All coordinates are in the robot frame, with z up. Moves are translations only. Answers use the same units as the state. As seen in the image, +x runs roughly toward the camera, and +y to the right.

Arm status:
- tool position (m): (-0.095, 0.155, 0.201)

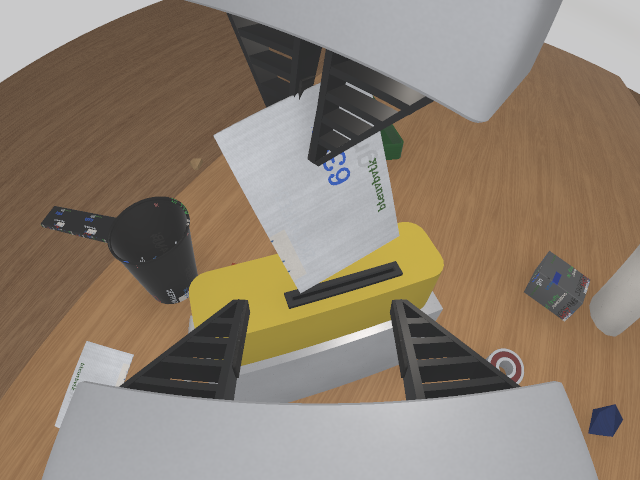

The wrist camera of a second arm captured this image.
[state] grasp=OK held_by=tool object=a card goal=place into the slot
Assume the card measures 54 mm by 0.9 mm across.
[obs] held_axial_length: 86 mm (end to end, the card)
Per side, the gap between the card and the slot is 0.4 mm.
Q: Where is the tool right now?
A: (-0.095, 0.155, 0.201)
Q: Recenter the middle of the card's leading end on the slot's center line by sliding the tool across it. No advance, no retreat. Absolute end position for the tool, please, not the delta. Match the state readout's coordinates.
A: (-0.095, 0.154, 0.201)
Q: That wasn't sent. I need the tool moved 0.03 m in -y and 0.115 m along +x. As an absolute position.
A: (0.020, 0.125, 0.201)
